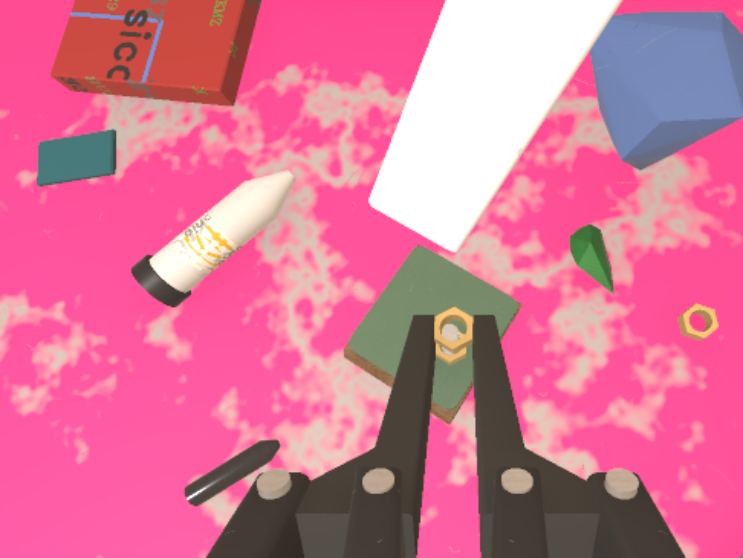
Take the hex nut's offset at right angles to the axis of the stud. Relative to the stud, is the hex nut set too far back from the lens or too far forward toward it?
Too far forward toward the lens, 3.1 mm.
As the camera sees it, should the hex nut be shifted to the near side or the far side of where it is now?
the far side
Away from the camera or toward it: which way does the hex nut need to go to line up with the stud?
away
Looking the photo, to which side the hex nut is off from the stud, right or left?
Right
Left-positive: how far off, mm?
-1.6 mm
